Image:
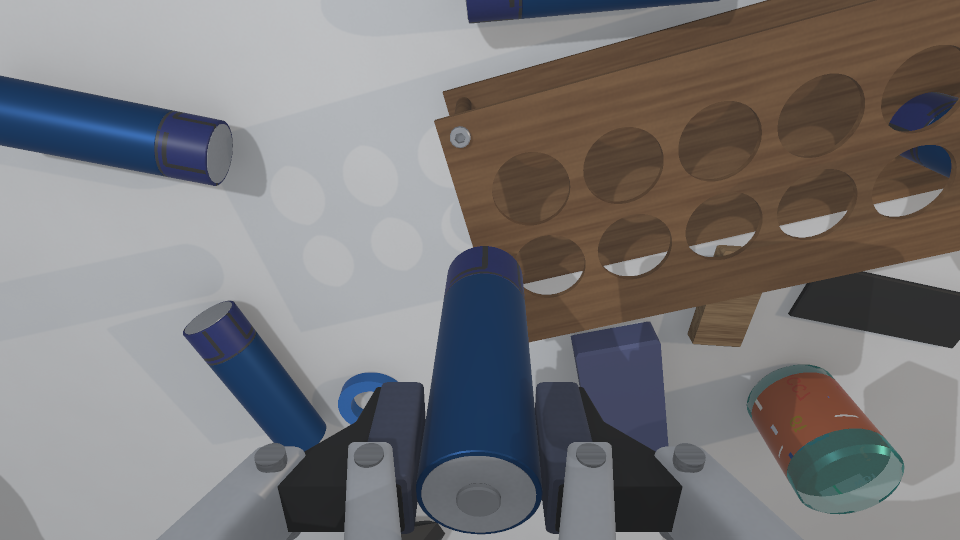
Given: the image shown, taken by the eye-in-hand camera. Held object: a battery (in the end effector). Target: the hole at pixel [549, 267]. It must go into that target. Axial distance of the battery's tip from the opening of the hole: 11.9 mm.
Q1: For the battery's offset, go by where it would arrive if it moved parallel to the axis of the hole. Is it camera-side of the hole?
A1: Yes.
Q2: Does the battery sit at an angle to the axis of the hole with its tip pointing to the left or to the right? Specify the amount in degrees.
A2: Right, 1°
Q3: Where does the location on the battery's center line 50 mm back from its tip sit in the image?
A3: [481, 408]
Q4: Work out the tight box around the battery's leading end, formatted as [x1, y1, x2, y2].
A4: [447, 245, 522, 309]
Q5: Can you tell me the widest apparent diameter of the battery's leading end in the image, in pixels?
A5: 75 px
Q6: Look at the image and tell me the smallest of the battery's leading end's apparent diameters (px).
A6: 64 px
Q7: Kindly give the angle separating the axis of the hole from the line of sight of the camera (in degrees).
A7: 30°
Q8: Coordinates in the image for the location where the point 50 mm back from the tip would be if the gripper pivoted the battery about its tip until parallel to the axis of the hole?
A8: [486, 408]
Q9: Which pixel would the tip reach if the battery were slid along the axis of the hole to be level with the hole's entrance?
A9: [484, 258]
